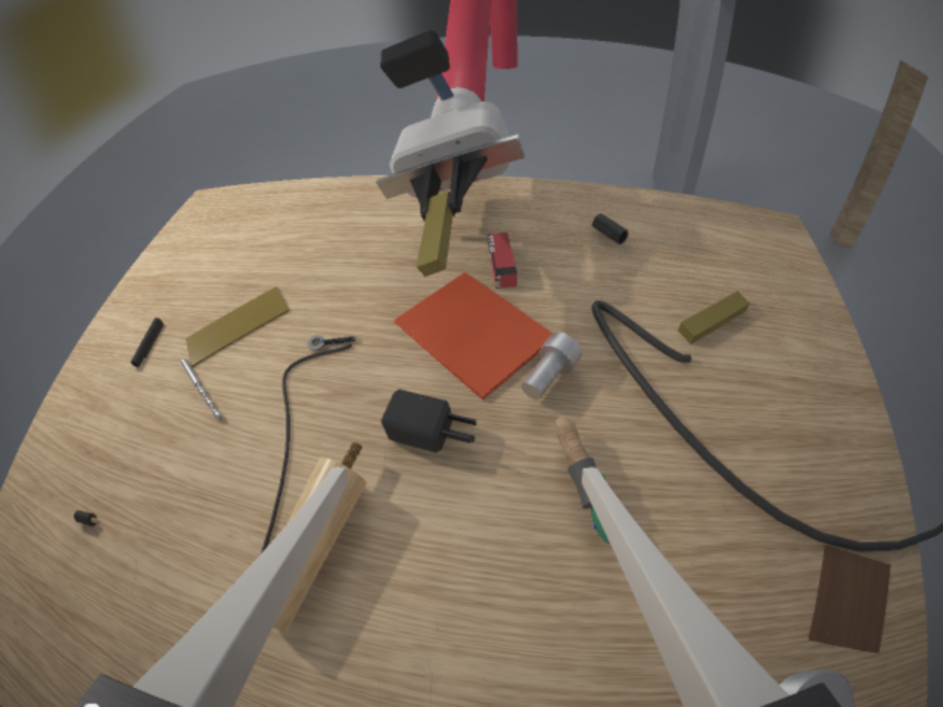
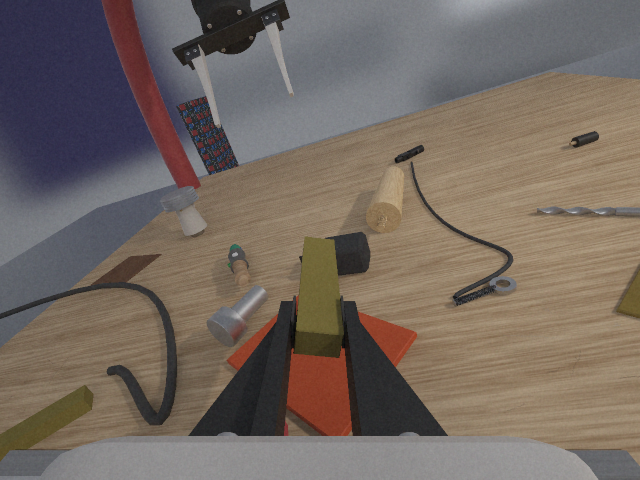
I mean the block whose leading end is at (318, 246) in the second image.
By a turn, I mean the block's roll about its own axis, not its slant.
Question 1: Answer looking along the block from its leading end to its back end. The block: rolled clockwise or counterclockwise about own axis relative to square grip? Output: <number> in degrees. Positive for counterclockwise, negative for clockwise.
7
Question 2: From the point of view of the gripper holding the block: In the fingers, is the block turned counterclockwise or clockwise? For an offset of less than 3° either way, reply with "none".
clockwise
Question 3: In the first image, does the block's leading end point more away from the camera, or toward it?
toward
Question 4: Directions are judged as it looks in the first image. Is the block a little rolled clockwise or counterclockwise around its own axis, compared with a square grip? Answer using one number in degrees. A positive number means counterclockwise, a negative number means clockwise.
7
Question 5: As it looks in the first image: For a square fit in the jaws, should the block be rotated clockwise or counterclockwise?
clockwise
